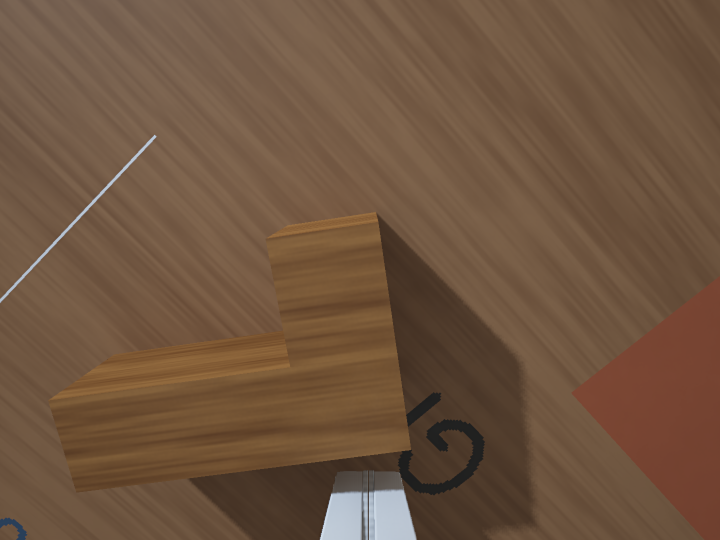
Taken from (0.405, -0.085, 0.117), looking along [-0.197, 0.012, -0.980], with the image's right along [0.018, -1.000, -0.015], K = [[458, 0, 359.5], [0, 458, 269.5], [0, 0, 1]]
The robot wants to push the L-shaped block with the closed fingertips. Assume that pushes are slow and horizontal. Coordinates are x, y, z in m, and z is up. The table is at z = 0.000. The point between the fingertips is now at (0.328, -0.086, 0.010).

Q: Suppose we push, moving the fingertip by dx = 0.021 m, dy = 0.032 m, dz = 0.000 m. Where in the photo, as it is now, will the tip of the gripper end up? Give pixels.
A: (246, 400)

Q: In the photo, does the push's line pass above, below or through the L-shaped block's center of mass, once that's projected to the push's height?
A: Below it

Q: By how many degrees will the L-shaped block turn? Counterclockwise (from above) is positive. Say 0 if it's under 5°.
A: -11
